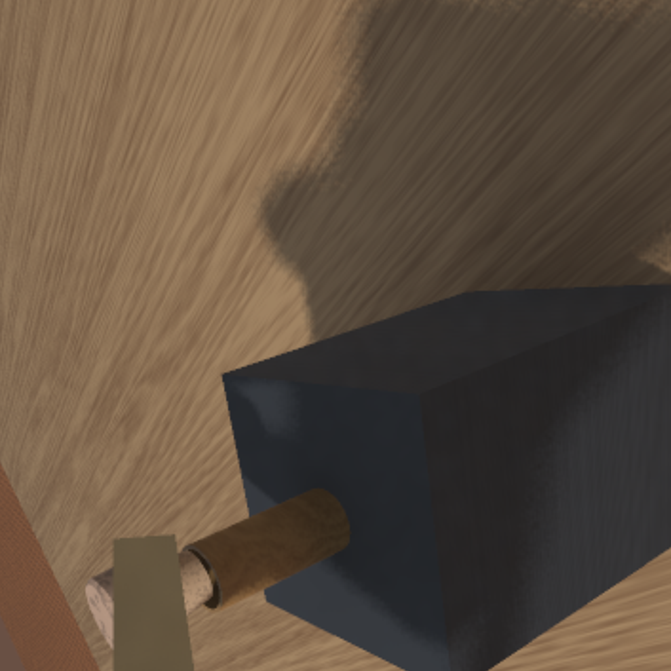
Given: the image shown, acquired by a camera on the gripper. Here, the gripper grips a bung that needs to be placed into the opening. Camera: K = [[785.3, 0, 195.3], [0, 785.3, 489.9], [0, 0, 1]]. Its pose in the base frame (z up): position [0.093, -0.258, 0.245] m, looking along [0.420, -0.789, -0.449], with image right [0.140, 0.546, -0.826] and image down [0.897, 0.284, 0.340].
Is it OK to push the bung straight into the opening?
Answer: Not yet. Swing the bung's tail end 4° up in the image and 4° towards the camera, pivoting on its tip. Move the bung 0.001 m down in the image and 0.014 m away from the camera. Then slide it straight in.
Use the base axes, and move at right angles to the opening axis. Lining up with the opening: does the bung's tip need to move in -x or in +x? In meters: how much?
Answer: +x, 0.009 m
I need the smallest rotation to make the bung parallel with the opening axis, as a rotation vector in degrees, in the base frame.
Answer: [-1, -5, 0]
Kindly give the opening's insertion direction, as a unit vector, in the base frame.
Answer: [0.00, 0.00, -1.00]
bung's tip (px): [197, 574]
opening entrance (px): [201, 579]
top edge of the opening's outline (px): [187, 549]
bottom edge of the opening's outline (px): [214, 608]
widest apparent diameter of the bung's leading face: 54 px
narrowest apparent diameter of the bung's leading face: 18 px
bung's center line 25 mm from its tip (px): [108, 624]
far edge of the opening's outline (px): [189, 584]
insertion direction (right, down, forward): [0.83, -0.34, 0.45]
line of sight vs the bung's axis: 70°
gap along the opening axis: 0.007 m
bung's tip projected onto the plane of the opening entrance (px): [220, 563]
